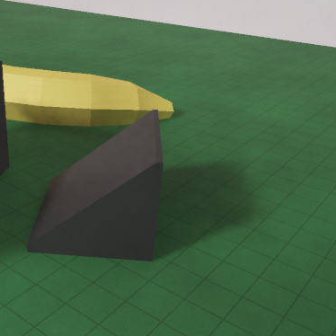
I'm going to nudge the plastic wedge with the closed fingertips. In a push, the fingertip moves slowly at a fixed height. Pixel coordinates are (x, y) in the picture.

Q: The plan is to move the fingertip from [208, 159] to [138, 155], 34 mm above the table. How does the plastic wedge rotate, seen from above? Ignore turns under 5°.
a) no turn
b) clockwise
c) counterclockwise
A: b
